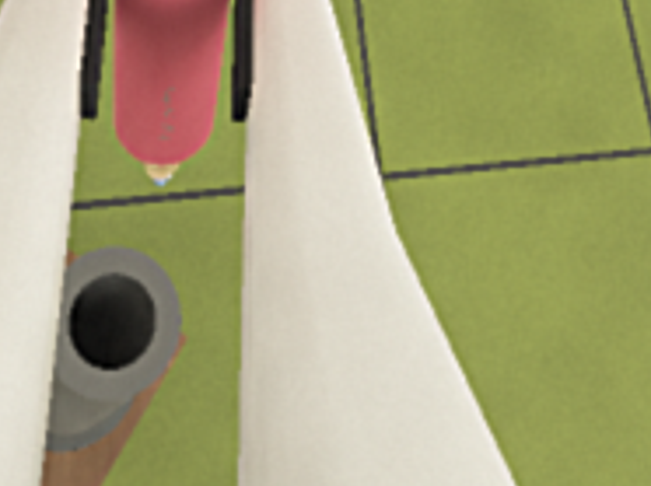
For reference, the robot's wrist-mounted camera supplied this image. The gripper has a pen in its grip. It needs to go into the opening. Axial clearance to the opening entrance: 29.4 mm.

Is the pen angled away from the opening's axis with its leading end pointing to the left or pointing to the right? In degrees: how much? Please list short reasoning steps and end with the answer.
Leading end at (160, 181)
30 mm back along its center line: (167, 67)
If it were straight, that would be at (228, 96)
The difference has a component of 61.1 px to the left
At about 9.94 px/mm, that's 61.1 / 9.94 = 6.1 mm
Its back end leans asin(6.1 / 30) = 12° that way, so its leading end points to the right
Answer: 12° right
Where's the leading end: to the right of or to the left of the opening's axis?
Left
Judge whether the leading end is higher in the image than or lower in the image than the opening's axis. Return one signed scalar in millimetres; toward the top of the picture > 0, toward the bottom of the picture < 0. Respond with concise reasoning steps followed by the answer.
Leading end at (160, 181), opening at (112, 321)
Gap along the axis ≈ 29.4 mm
Pushed straight in, it lands at (110, 242)
Its miss has a component of 77.7 px toward the top of the picture
Scale that way ≈ 8.23 px/mm
Offset = 77.7 / 8.23 = 9.4 mm
Answer: 9.4
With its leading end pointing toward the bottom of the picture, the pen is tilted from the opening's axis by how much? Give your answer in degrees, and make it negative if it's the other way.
5
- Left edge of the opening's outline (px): (68, 317)
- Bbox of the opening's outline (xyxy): [68, 273, 156, 370]
